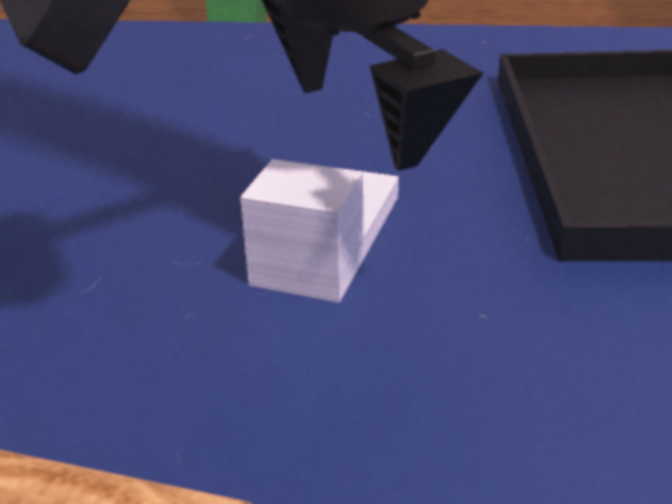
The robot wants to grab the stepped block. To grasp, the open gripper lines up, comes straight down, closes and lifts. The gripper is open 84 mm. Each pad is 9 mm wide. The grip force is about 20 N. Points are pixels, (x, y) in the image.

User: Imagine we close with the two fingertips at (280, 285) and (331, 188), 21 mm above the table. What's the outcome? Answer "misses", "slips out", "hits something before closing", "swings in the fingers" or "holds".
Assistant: holds
